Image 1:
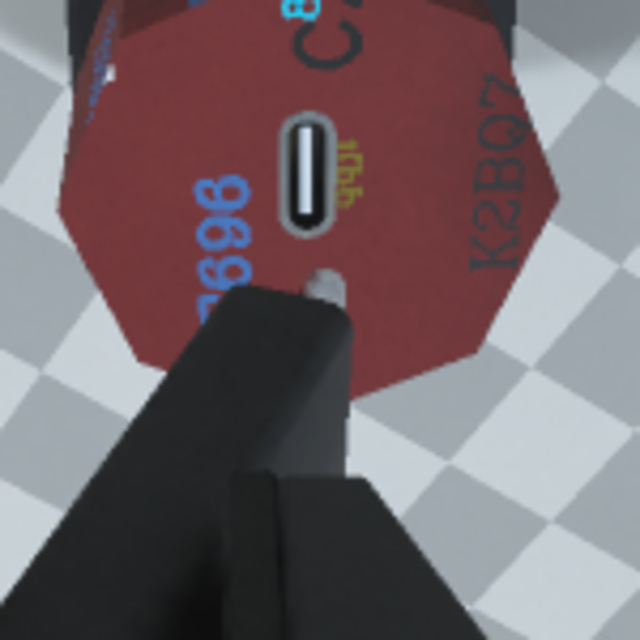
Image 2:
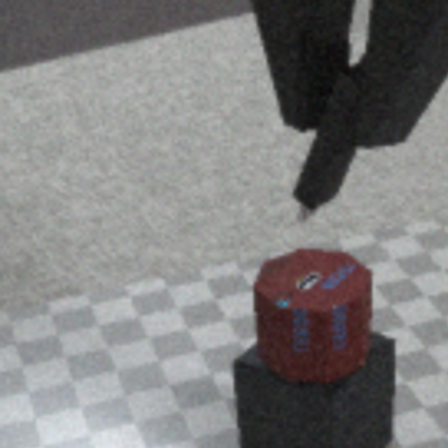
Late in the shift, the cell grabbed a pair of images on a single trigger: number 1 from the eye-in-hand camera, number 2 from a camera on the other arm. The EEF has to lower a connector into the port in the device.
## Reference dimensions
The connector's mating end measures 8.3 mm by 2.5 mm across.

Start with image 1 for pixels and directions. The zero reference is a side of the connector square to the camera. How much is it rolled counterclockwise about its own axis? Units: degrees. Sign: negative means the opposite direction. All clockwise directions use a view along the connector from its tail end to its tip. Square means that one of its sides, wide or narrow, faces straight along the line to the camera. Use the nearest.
24
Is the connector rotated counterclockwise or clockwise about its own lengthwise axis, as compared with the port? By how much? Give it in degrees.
Clockwise, 2°
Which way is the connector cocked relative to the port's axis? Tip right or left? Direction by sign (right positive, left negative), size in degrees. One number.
22
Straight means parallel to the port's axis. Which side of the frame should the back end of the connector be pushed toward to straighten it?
Right
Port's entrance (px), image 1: (307, 175)
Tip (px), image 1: (326, 324)
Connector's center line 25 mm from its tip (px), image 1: (170, 575)
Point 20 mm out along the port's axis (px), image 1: (324, 309)
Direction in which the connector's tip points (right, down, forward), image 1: [0.38, -0.56, 0.74]
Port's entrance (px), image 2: (308, 281)
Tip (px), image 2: (306, 215)
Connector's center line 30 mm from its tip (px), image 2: (342, 128)
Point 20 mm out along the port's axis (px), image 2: (306, 221)
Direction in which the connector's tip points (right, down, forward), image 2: [-0.34, 0.64, 0.69]
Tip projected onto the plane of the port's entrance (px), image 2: (308, 281)
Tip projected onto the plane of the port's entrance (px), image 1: (307, 176)
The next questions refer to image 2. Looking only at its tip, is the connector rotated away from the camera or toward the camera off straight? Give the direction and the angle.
Away from the camera, 10°
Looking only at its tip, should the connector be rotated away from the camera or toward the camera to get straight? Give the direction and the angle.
Toward the camera, 10°
